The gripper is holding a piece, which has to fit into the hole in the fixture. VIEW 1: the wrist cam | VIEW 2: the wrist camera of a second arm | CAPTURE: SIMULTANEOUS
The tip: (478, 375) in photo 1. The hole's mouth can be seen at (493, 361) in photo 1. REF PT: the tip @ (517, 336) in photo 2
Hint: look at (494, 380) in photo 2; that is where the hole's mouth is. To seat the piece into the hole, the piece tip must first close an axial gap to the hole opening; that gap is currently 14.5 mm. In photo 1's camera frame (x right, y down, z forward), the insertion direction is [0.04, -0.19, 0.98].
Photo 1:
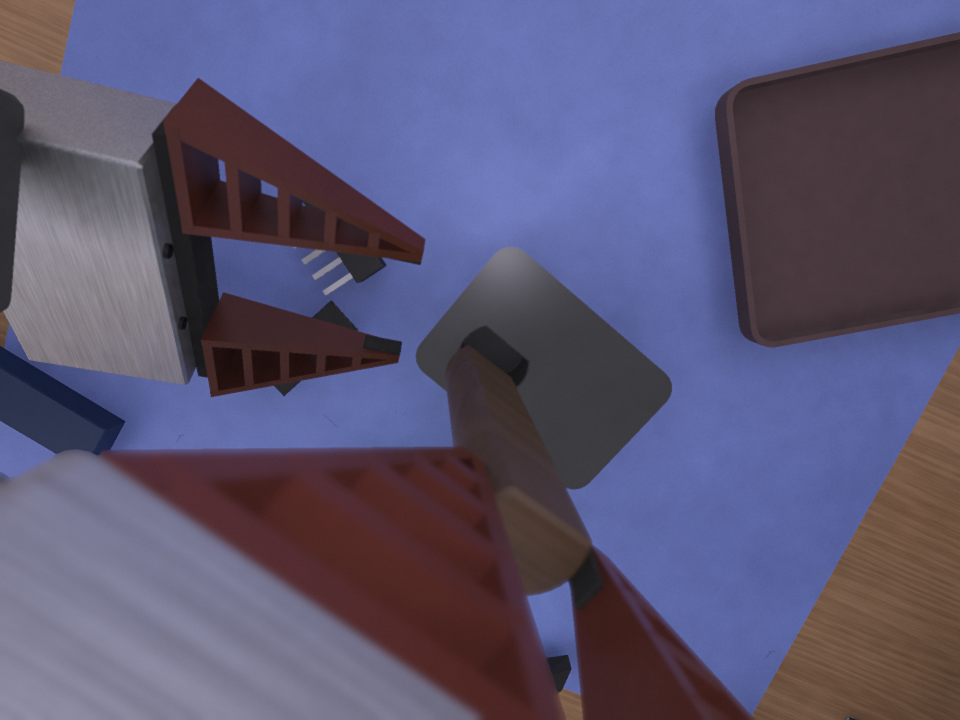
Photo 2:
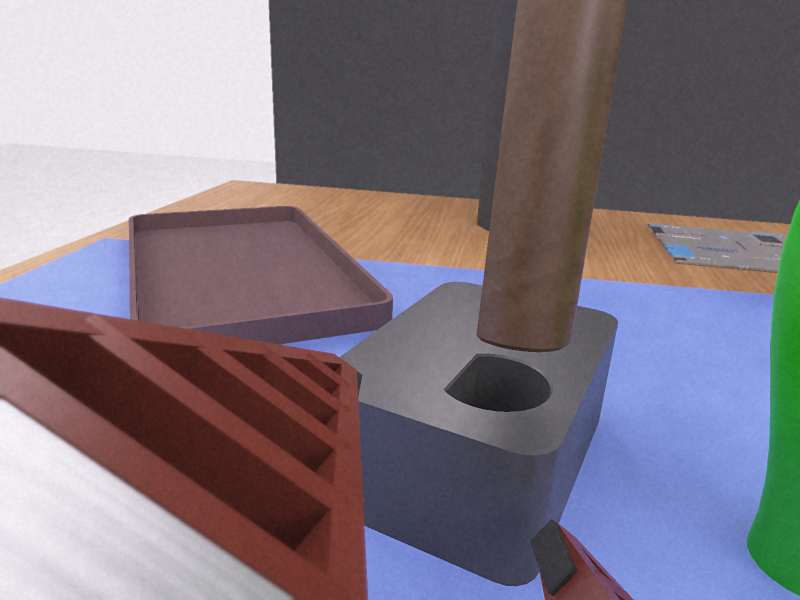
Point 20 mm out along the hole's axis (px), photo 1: (492, 372)
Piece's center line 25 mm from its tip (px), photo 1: (485, 397)
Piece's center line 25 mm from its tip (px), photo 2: (532, 230)
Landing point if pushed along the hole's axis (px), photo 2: (510, 390)
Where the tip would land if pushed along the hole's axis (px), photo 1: (479, 366)

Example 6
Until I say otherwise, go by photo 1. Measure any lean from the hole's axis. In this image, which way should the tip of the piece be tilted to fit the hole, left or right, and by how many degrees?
Right, 8 degrees

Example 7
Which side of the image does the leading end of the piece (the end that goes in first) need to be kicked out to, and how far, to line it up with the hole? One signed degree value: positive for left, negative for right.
-8°

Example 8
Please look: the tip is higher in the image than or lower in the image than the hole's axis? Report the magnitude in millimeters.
Lower, 2.2 mm

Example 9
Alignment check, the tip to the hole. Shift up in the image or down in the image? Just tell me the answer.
Up

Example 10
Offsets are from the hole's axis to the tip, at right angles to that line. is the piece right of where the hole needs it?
no

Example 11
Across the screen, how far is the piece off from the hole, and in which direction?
5.3 mm to the left

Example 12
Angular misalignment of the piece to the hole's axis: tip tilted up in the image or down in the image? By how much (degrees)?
Up, 5°
